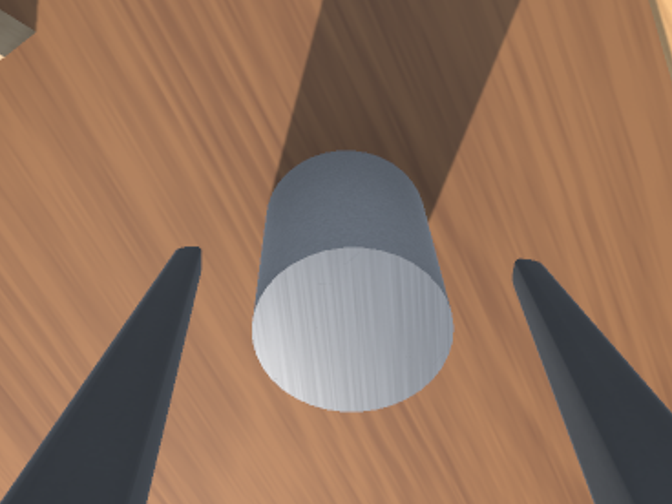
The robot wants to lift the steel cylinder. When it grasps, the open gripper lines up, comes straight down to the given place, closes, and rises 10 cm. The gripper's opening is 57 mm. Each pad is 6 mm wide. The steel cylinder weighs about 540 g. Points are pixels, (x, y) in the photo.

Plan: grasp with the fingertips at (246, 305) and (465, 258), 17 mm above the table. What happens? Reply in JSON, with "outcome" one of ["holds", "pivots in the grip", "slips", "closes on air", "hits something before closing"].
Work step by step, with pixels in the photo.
Way in: clear.
The fingers overlap it by 31 mm from their tips.
Width at the pads: 41 mm
Once gripped, the pads press on it about 15° from head-on.
Weight: about 540 g
Center of mass: (348, 272), 8 mm horizontally from the middle of where it's gripped
The pads can hold that.
Answer: {"outcome": "holds"}
